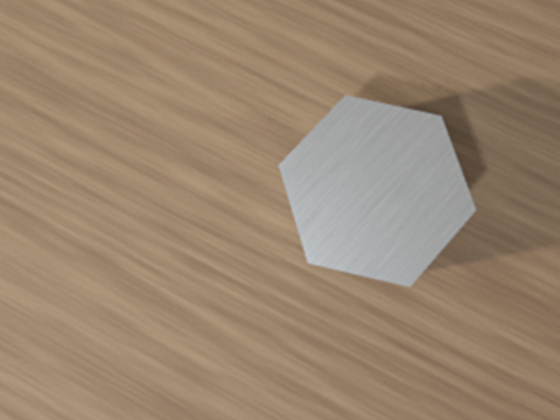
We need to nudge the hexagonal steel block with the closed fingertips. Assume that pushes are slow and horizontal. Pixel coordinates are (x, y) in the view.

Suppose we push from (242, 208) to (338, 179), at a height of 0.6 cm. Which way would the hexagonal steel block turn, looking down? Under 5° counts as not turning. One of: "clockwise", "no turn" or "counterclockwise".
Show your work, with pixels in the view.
In the view, it goes mostly right.
The center of mass is at (369, 193). Projected to the push's height, it's at (365, 196).
The push's line passes above the center of mass.
Pushing right, above the center of mass, turns it clockwise.
Answer: clockwise
